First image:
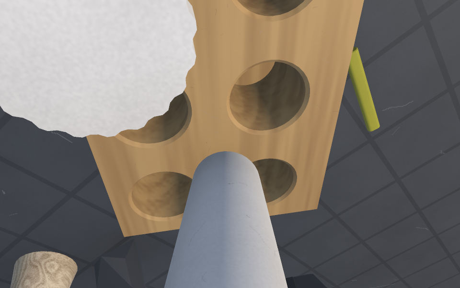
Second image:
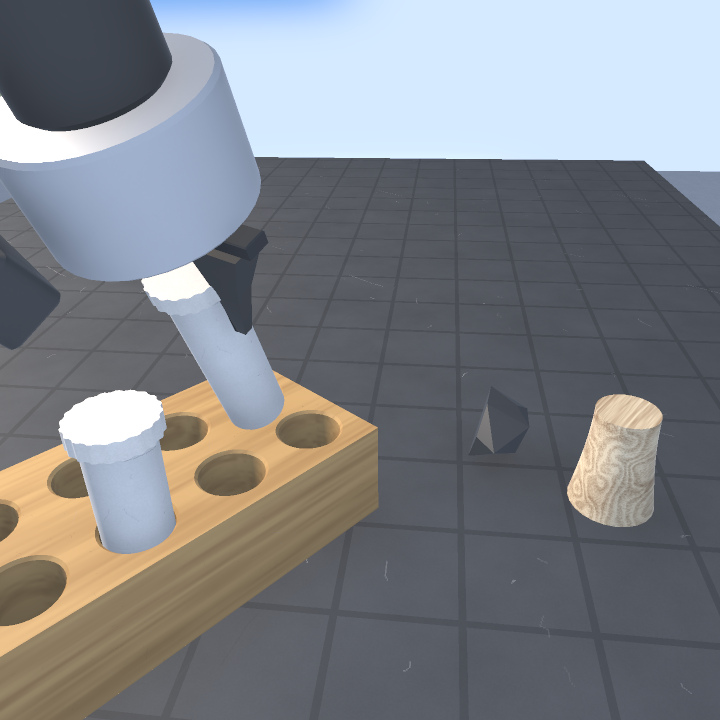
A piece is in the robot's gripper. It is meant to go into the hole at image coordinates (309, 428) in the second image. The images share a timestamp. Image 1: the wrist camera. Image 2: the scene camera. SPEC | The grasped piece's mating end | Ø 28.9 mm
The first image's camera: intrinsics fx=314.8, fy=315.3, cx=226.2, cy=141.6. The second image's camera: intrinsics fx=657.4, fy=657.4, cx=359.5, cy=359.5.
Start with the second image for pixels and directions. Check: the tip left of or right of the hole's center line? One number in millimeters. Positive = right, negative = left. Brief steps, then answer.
Tip at (256, 406), hole at (309, 428)
Gap along the axis ≈ 5.2 mm
Pushed straight in, it lands at (257, 415)
Its miss has a component of 50.1 px left
Scale that way ≈ 2.04 px/mm
Offset = 50.1 / 2.04 = 24.6 mm
=> -24.6

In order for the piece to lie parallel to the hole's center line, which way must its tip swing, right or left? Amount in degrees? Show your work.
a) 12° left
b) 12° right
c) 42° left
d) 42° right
Tip at (256, 406)
50 mm back along its center line: (223, 341)
If it were straight, that would be at (246, 315)
The difference has a component of 24.0 px left
At about 2.25 px/mm, that's 24.0 / 2.25 = 10.7 mm
Its rear end leans asin(10.7 / 50) = 12° that way, so its tip points right
=> a

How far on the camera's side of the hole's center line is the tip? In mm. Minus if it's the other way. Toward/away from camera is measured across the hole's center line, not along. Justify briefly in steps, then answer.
The second image: tip at (256, 406), hole at (309, 428)
The first image: tip at (226, 182), hole at (165, 198)
Let g be the gap along the axis, d the offset away from the second image's camera, and s the offset to the right in the second image
s ≈ -24.6 mm
In the second image it looks 12.7 mm out along the axis: 0.82 g + 0.57 d + 0.03 s = 12.7
In the first image it looks 25.8 mm across the axis (right is positive): 0.88 d - 0.47 s = 25.8
Solving: g = 5.1 mm, d = 16.2 mm
=> -16.2

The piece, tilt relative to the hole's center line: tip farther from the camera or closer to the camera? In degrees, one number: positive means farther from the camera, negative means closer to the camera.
19
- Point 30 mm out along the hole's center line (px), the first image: (165, 256)
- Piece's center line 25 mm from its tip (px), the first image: (226, 211)
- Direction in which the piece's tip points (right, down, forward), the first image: [0.00, -0.29, 0.96]
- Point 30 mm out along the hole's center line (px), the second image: (305, 375)
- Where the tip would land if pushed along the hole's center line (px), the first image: (224, 174)

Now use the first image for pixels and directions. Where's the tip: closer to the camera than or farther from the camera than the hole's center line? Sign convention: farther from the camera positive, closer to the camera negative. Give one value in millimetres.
-10.7

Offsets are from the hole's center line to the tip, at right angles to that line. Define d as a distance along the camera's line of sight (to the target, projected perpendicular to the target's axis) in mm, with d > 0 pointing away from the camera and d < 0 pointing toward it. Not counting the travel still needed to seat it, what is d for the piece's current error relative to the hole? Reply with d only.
-10.7

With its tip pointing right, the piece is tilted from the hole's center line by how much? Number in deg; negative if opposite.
8

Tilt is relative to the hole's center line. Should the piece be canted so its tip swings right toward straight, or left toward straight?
Left

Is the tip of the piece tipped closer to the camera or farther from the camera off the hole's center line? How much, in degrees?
21° farther
